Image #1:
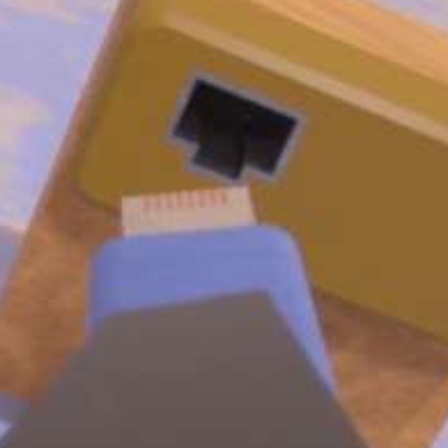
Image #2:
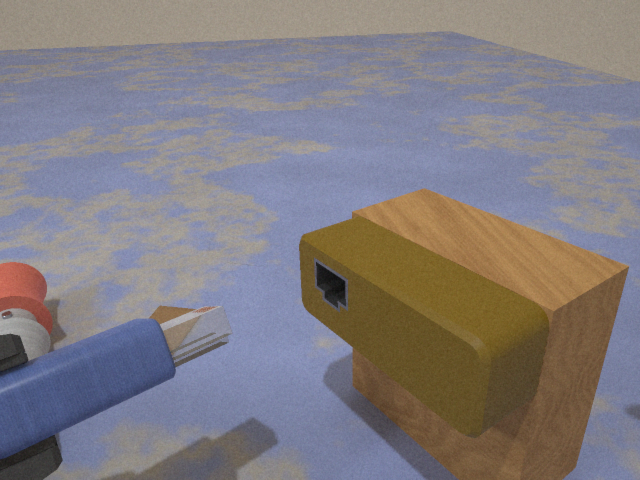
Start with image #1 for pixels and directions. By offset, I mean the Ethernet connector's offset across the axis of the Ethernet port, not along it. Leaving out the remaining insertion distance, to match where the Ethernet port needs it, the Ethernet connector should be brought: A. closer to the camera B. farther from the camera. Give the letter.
B
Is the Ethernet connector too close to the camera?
Yes.
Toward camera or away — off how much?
0.9 mm toward the camera.
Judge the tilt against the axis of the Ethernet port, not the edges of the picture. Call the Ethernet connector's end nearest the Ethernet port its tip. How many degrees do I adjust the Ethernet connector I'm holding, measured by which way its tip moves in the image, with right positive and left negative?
4°
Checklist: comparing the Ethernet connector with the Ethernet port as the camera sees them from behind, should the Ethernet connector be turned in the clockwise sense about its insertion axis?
Yes
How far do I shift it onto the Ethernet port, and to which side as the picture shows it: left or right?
4.6 mm to the right
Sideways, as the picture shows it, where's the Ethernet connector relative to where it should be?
Too far left
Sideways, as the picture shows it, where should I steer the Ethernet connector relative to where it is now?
Further right
